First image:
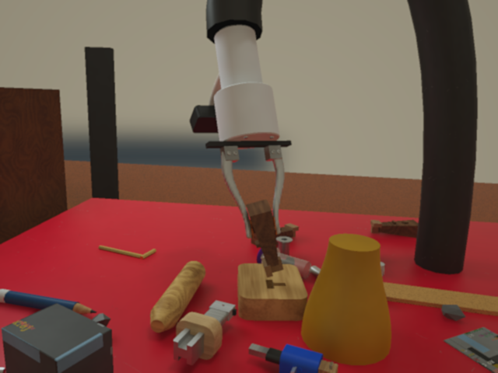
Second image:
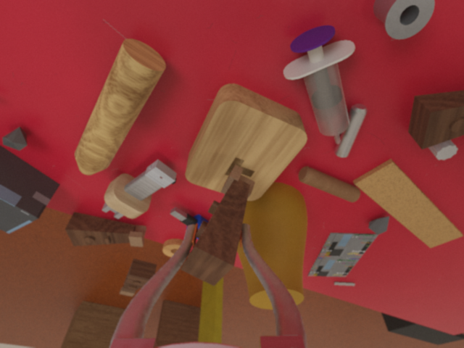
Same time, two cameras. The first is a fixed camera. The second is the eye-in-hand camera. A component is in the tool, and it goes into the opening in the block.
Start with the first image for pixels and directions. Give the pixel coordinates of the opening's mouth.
(275, 284)

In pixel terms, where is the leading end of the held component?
(274, 270)

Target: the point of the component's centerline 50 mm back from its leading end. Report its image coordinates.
(265, 234)

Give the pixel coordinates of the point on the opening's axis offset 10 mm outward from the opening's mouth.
(276, 276)

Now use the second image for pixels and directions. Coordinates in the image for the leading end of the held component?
(242, 178)

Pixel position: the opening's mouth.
(241, 170)

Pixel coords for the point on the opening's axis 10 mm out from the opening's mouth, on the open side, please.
(241, 178)

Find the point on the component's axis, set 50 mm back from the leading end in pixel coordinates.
(223, 224)

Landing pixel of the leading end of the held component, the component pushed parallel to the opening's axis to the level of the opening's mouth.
(241, 166)

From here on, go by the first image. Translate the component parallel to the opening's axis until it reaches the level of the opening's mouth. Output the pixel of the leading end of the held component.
(273, 282)

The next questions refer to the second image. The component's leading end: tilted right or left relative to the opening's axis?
Right

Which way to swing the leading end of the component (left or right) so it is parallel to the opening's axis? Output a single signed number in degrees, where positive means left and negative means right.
17

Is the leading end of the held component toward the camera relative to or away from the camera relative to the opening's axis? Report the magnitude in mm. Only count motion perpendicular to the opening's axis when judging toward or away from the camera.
Toward, 5.1 mm

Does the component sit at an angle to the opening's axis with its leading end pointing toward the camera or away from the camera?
Away

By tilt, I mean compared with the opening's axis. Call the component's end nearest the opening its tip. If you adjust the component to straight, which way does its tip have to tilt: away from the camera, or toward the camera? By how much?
Toward the camera, 2 degrees

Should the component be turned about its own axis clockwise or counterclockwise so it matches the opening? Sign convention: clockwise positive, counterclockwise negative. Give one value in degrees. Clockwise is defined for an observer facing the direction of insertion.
4

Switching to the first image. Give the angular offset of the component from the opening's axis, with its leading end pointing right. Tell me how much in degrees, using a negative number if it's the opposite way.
15

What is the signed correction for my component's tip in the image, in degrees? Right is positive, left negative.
-15°

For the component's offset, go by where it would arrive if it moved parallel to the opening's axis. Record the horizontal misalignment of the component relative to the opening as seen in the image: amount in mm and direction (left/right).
2.8 mm left
